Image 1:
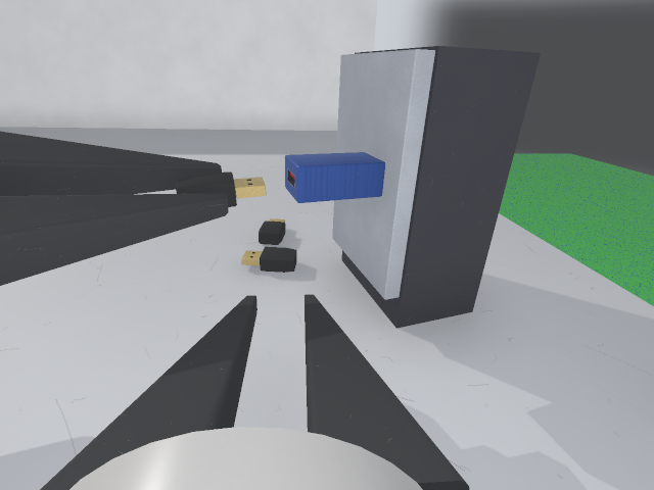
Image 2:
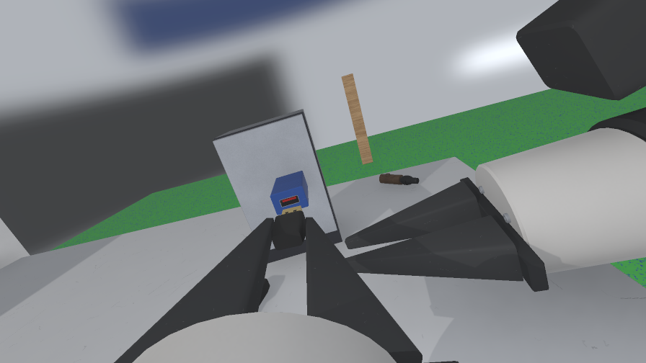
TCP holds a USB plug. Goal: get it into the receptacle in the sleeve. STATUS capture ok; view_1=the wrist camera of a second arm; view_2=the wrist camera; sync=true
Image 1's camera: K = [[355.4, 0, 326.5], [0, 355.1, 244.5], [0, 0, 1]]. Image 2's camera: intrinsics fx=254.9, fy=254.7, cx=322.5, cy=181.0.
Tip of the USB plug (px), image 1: (264, 186)
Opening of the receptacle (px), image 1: (291, 178)
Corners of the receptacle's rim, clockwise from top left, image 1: (287, 169), (294, 176), (294, 188), (287, 180)
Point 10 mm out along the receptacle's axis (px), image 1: (268, 179)
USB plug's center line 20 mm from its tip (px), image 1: (214, 190)
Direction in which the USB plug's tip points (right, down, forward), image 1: [0.96, -0.13, 0.25]
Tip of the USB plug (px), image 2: (292, 210)
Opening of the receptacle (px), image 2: (289, 201)
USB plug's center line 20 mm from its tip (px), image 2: (289, 227)
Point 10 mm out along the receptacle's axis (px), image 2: (288, 207)
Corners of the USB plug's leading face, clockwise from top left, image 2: (282, 209), (300, 205), (302, 211), (284, 215)
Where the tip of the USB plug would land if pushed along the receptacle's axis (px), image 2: (293, 202)
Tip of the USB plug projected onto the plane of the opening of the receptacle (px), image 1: (292, 184)

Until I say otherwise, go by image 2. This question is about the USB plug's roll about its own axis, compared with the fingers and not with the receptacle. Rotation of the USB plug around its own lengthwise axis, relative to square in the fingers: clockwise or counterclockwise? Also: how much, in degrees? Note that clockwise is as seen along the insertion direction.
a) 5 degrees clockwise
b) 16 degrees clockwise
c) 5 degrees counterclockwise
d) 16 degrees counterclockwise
d

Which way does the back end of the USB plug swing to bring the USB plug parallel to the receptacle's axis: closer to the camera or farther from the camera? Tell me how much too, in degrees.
3 degrees closer

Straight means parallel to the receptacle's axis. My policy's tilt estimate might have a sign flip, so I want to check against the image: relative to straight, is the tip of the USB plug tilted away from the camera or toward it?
The tip is tilted toward the camera.

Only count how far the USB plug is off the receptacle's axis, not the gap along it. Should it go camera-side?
Yes.

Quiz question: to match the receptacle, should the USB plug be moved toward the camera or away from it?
Toward it

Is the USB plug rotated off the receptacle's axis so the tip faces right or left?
Right

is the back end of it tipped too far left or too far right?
left
